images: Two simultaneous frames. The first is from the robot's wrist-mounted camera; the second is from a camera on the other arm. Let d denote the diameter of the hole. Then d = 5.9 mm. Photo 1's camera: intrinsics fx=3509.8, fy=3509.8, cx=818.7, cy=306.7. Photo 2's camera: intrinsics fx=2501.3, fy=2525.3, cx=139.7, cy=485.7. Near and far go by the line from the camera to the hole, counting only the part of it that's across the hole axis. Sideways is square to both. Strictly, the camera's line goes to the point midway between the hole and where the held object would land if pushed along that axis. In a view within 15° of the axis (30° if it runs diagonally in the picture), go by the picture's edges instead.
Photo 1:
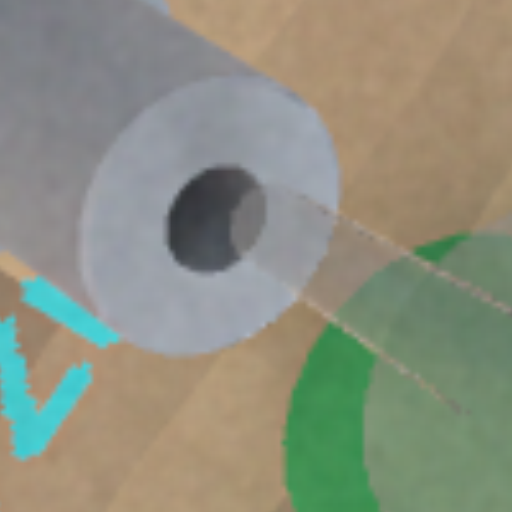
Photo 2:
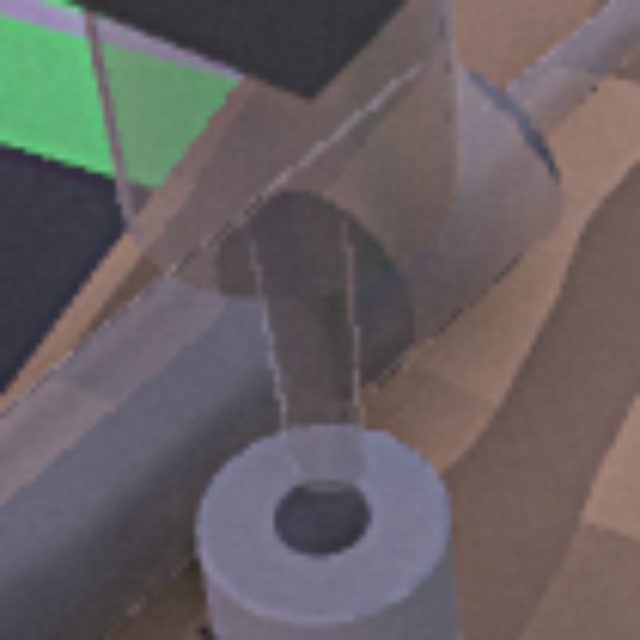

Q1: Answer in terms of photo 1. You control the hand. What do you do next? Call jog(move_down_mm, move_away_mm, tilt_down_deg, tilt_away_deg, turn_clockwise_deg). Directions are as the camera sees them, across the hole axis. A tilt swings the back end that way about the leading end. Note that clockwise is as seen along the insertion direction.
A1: jog(1.3, -0.1, 1, 1, 0)
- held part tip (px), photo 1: (267, 222)
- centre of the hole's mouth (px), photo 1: (216, 219)
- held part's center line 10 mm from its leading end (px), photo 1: (376, 291)
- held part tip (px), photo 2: (329, 465)
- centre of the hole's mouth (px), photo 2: (321, 517)
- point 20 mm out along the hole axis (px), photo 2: (289, 281)
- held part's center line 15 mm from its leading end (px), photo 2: (304, 283)
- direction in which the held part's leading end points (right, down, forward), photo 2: [0.14, 0.65, 0.75]
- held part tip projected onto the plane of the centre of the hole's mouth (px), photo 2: (333, 502)
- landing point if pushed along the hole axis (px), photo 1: (233, 199)
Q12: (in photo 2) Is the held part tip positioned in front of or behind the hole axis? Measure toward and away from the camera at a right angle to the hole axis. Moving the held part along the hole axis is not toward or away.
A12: behind
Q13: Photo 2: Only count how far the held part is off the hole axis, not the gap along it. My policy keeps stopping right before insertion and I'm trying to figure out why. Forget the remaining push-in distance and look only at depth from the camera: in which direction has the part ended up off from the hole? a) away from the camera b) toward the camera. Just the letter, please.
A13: a
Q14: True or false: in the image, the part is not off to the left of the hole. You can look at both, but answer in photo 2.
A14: True
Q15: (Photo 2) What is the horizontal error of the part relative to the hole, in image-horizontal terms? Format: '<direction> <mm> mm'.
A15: right 1 mm
